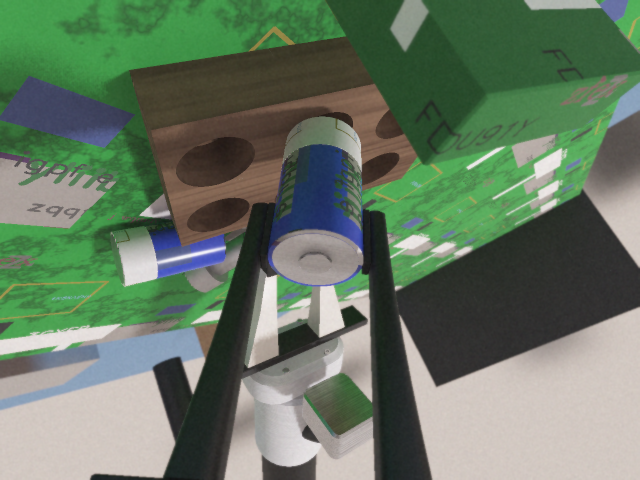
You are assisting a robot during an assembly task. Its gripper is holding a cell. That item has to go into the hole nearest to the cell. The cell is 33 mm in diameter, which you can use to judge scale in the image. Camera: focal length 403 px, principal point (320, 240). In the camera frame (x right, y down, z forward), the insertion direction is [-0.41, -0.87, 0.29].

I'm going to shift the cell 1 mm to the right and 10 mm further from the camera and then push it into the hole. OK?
Not yet. Tilt the cell's tail end 19° to the right and 28° further from the camera, pivoting on its tip. Then make that move, and push it straight in.
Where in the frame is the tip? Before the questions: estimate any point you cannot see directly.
(323, 148)
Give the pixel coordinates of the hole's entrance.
(319, 138)
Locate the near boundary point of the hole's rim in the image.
(310, 120)
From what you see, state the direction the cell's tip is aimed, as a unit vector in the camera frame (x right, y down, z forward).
[0.05, -0.78, 0.63]
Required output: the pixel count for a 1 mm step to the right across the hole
2.2
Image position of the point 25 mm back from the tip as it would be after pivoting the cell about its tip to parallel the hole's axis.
(347, 196)
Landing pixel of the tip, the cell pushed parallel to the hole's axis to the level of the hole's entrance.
(313, 129)
